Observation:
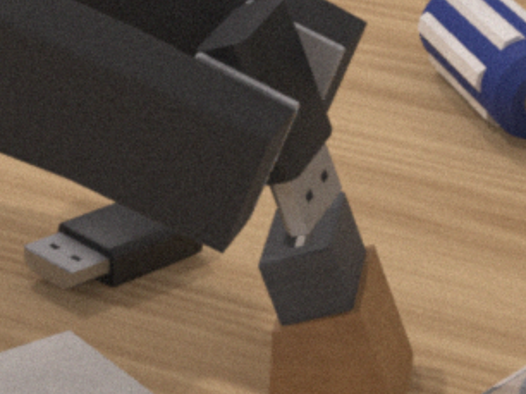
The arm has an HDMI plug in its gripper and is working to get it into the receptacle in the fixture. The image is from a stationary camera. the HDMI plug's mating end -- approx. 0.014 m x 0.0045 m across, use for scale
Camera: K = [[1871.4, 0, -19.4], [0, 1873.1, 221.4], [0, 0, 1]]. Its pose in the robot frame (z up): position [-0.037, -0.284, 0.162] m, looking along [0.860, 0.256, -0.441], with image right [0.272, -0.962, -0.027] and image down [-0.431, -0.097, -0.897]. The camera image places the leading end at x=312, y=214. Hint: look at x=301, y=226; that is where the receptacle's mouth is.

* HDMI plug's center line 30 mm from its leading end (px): x=242, y=27
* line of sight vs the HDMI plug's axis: 68°
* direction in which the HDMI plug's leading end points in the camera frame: [0.38, 0.87, 0.32]
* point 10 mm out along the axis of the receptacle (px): x=280, y=171
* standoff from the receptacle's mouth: 11 mm
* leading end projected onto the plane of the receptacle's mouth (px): x=335, y=276
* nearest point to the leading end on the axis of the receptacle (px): x=279, y=167
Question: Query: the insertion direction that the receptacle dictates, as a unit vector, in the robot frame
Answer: [0.00, -0.37, -0.93]
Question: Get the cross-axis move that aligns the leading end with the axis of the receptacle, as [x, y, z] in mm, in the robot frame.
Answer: [21.4, 7.5, -3.0]
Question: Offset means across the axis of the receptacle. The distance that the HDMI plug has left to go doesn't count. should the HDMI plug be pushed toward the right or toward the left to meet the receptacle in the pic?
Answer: toward the left
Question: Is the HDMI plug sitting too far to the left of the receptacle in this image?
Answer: No
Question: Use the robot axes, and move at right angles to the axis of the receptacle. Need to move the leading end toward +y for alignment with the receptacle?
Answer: yes
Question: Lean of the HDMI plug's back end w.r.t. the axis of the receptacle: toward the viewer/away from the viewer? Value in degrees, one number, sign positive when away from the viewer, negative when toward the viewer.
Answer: 0
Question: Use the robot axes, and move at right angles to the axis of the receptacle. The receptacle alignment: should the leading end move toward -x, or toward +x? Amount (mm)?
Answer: +x, 21 mm
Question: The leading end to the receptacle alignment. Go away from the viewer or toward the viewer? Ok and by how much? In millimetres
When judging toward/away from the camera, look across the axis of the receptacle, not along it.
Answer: away, 23 mm
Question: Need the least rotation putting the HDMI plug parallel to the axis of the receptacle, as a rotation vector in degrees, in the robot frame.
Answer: [0, 0, 0]
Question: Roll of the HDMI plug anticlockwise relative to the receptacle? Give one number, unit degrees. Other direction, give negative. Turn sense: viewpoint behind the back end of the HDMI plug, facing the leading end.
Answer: -14
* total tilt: 0°
